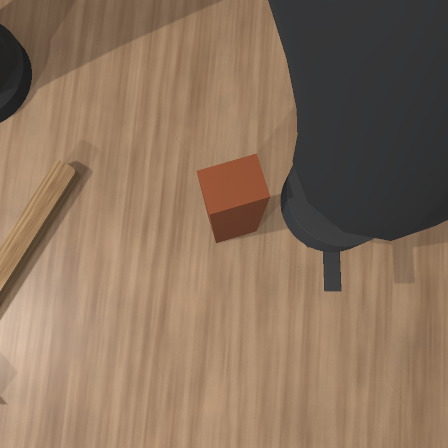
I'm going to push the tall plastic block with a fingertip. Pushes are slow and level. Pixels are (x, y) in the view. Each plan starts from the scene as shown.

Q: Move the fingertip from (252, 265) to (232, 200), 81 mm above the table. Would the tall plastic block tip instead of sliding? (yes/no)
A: yes

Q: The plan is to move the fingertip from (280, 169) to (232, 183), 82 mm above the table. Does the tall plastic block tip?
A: Yes.
